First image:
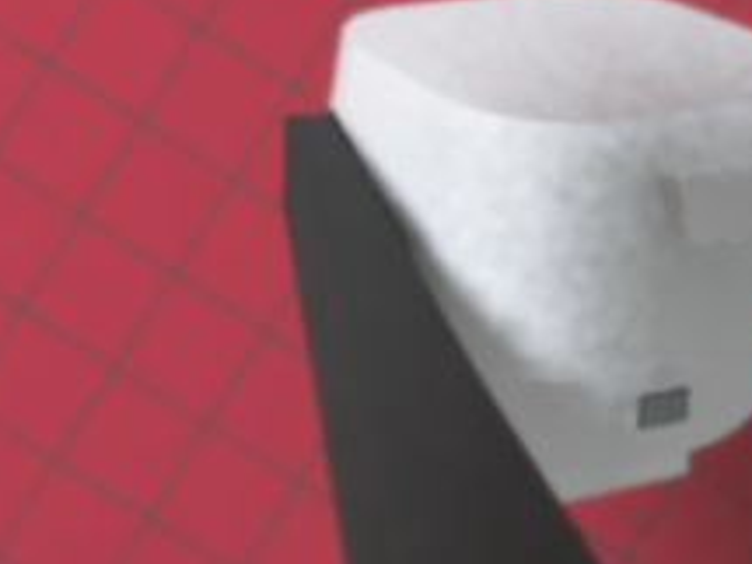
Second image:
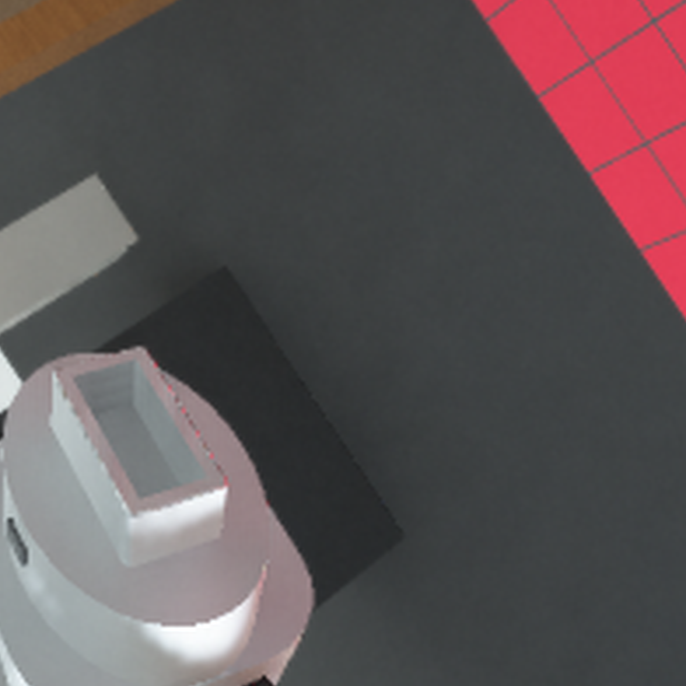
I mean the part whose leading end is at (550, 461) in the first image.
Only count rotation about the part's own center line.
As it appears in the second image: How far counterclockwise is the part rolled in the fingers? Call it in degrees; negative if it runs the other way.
-17
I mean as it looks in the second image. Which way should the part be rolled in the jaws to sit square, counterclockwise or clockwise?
counterclockwise
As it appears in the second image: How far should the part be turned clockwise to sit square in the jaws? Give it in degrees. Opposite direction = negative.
-17
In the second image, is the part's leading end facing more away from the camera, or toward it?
toward
